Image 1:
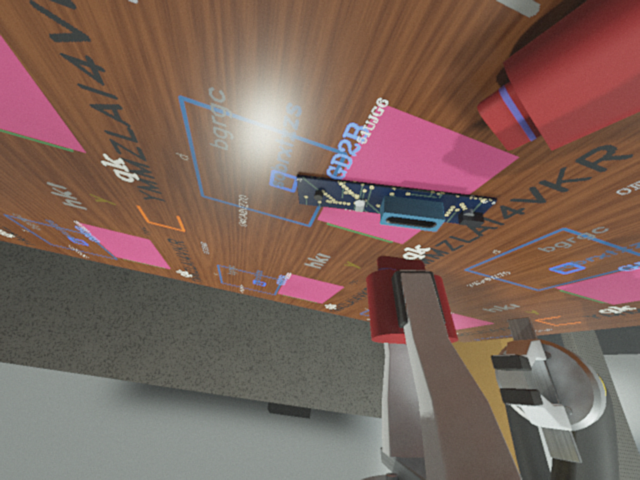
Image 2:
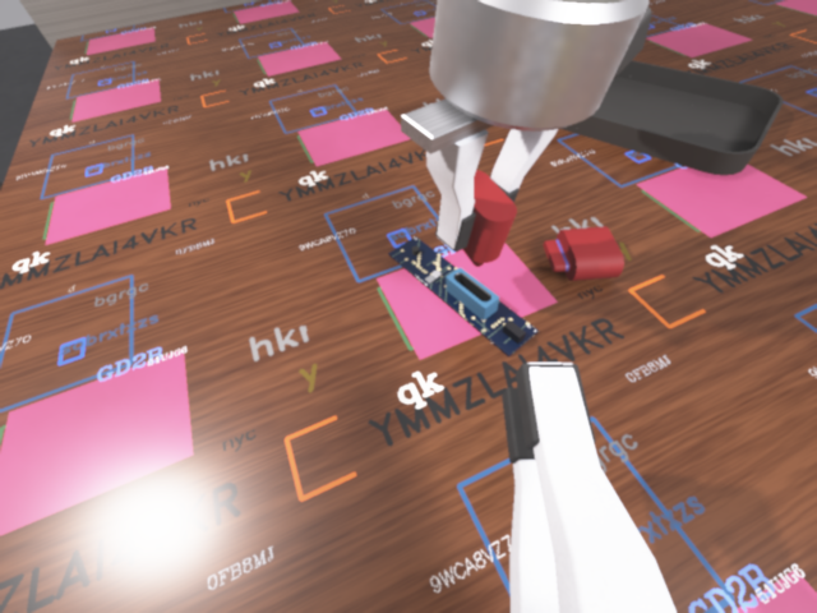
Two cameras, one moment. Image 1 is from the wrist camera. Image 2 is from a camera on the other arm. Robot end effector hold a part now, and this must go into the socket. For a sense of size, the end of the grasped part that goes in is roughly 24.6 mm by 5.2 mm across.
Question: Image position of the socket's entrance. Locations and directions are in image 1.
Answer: (410, 222)
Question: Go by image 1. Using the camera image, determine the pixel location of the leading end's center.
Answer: (400, 260)
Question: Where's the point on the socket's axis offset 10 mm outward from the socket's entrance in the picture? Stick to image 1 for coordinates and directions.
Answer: (411, 238)
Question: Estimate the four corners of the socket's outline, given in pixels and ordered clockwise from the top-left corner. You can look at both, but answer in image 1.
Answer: (388, 216), (437, 222), (432, 228), (385, 222)
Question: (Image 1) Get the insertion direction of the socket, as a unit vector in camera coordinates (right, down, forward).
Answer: [0.15, -0.87, 0.48]
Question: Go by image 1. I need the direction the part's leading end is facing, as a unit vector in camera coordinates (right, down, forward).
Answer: [0.01, -0.84, 0.54]
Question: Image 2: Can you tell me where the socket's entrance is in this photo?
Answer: (472, 286)
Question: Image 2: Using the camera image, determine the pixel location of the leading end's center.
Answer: (468, 250)
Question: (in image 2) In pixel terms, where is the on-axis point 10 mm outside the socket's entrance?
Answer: (473, 274)
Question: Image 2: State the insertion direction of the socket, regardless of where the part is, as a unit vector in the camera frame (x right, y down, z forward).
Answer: [0.06, 0.61, 0.79]
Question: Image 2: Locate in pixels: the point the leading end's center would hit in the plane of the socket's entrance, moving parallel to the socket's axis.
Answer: (465, 280)
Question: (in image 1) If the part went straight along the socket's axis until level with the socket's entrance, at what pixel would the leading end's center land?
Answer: (400, 220)
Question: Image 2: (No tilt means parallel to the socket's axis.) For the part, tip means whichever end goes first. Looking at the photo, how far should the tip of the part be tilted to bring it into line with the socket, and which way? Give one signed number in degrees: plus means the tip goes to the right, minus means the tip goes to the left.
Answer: 8°
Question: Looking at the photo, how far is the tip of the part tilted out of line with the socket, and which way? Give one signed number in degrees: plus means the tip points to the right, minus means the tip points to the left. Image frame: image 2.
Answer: -8°
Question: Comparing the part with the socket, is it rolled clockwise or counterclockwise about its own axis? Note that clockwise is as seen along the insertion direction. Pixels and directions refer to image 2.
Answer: clockwise
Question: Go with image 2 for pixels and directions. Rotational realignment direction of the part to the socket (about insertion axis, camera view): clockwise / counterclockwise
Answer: counterclockwise
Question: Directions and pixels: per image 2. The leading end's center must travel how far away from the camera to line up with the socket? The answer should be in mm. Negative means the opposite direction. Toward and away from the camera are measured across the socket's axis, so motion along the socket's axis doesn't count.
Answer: -4.2
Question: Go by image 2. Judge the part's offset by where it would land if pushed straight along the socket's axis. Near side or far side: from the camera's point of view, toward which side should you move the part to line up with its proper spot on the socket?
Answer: Near side
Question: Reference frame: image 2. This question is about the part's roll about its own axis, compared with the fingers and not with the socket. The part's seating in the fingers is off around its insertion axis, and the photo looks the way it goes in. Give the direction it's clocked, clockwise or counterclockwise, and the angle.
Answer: clockwise, 13°
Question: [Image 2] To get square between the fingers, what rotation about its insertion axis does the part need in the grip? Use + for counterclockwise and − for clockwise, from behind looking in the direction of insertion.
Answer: 13°
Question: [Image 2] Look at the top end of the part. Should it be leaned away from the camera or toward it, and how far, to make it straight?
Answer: Away from the camera, 2 degrees
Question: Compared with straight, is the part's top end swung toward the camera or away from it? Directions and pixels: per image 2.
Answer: The top end is swung toward the camera.
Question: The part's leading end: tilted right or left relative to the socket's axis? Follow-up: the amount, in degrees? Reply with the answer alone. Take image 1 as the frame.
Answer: left, 8 degrees
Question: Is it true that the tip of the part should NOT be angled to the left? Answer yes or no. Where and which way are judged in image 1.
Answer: yes
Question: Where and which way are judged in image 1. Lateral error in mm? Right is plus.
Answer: -5.4 mm
